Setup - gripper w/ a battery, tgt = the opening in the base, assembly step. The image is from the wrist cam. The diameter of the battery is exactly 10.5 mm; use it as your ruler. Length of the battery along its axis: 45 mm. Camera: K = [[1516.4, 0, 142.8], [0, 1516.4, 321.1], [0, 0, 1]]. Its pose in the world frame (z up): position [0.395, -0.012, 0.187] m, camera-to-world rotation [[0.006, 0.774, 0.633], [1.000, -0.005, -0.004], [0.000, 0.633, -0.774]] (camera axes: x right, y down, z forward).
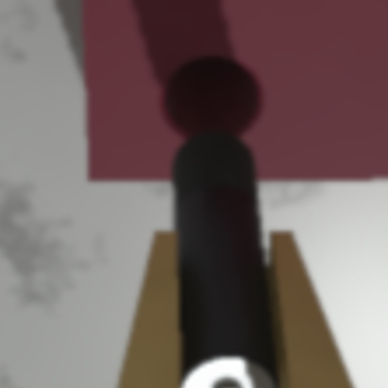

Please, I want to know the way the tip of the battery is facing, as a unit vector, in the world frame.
[0.02, 0.00, -1.00]
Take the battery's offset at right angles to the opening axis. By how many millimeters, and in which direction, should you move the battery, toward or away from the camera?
4 mm toward the camera
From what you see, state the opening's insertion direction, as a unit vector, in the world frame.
[0.00, 0.00, -1.00]
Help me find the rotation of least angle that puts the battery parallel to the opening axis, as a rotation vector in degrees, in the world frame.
[0, 1, 0]
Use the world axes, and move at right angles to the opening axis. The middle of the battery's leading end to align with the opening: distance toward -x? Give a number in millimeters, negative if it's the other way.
4
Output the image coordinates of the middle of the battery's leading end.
(213,165)
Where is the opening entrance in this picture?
(211,100)
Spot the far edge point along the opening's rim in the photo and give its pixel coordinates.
(214,140)
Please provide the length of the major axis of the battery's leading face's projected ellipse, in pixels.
81
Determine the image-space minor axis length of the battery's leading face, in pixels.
68
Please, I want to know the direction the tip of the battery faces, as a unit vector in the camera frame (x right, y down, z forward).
[0.00, -0.62, 0.79]
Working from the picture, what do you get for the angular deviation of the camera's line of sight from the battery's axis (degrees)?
32
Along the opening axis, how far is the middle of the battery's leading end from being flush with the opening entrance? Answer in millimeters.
9 mm
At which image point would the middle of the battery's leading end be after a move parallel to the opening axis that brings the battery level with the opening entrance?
(211,126)
